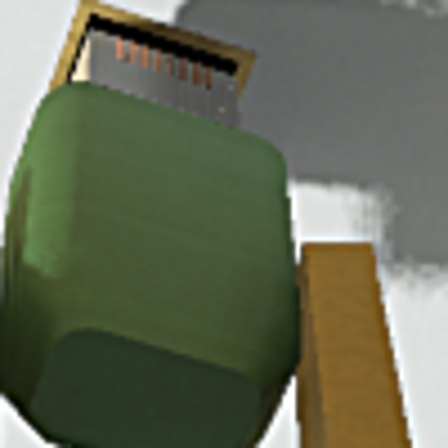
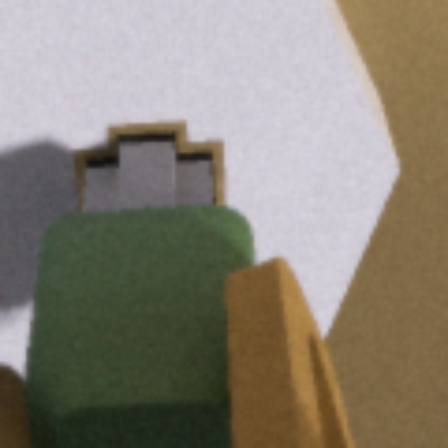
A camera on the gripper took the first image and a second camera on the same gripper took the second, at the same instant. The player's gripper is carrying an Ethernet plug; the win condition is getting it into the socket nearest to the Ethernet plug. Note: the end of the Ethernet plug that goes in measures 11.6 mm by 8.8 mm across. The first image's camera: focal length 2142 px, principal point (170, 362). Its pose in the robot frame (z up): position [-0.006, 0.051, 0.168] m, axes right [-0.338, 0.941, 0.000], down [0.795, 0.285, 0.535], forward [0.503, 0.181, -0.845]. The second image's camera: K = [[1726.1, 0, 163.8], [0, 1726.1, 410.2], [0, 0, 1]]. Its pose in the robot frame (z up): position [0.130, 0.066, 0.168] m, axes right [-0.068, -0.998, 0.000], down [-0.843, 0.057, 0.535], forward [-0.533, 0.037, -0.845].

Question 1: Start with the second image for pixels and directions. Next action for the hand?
It's lined up and straight, so slide it straight in.
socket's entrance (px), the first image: (150, 77)
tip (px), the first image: (149, 89)
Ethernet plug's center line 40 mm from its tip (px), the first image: (144, 374)
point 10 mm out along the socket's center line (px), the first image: (149, 135)
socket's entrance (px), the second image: (151, 188)
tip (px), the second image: (151, 195)
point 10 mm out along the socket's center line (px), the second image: (150, 236)
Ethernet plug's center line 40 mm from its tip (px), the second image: (146, 425)
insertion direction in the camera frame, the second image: [0.00, -0.53, 0.85]
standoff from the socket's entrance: 1.8 mm
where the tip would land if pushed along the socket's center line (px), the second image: (151, 187)
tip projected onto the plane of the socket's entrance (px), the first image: (149, 79)
